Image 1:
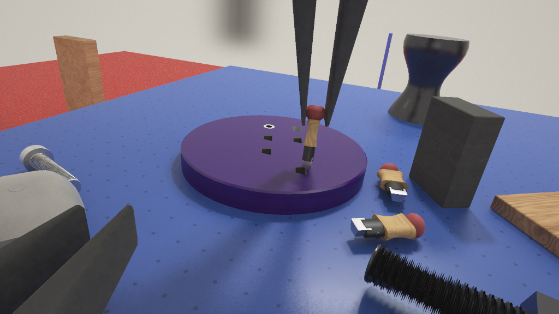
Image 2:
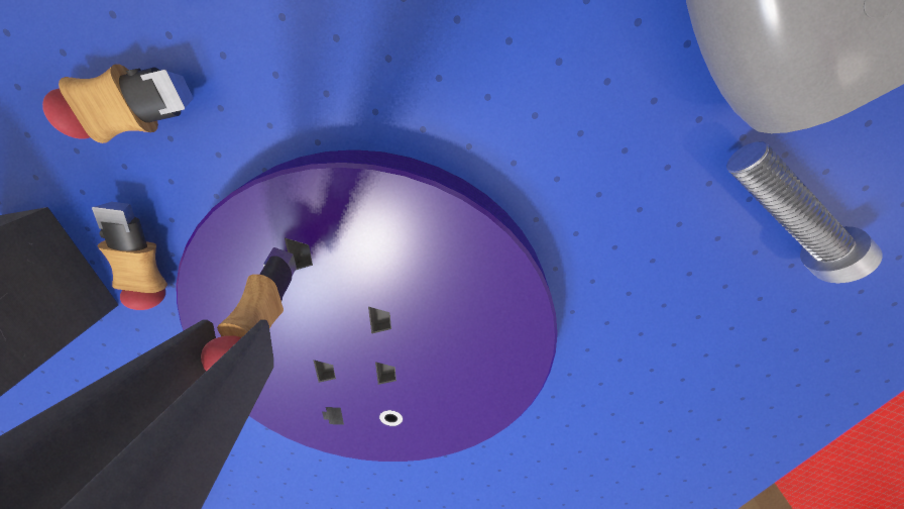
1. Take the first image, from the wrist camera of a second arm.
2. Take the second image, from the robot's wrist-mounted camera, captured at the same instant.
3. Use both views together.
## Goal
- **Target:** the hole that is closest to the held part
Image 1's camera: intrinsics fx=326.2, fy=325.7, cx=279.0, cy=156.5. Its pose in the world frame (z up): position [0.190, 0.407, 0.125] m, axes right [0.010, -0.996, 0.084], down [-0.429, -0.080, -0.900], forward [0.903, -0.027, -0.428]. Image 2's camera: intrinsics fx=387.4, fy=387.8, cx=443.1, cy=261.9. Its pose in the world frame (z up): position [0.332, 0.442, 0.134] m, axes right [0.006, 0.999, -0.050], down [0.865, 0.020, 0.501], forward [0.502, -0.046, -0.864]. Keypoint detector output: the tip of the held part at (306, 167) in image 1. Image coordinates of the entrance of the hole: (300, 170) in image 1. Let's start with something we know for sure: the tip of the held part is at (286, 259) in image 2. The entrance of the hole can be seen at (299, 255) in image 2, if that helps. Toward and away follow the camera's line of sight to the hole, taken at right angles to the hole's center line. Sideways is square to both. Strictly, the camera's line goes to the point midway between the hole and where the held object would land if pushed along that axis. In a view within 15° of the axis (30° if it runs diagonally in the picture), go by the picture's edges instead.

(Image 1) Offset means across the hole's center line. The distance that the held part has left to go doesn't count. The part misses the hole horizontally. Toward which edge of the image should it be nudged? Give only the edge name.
left
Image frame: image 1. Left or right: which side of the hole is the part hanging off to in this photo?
right
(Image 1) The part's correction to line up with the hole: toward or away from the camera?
Toward
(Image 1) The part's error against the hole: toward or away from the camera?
Away
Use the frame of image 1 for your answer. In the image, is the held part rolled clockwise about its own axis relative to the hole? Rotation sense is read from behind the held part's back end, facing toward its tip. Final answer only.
Yes
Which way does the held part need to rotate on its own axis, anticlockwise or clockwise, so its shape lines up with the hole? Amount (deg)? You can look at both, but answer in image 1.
7 degrees anticlockwise
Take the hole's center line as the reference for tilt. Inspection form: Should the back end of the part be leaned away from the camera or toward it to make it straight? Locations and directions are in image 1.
The back end should be leaned 15° toward the camera.
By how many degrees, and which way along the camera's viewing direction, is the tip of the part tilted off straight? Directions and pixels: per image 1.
15° toward the camera
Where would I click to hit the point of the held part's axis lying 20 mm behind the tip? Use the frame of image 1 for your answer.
(310, 139)
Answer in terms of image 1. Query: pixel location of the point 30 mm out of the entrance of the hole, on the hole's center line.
(305, 131)
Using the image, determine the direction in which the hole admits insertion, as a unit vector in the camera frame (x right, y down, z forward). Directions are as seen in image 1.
[-0.08, 0.90, 0.43]
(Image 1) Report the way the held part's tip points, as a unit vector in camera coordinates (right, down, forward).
[-0.14, 0.97, 0.18]
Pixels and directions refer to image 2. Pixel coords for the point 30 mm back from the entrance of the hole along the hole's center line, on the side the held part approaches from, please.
(260, 305)
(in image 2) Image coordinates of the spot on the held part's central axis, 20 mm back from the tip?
(261, 304)
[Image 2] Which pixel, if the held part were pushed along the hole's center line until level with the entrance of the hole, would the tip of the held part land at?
(289, 255)
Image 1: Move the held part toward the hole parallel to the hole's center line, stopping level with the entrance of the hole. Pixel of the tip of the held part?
(306, 170)
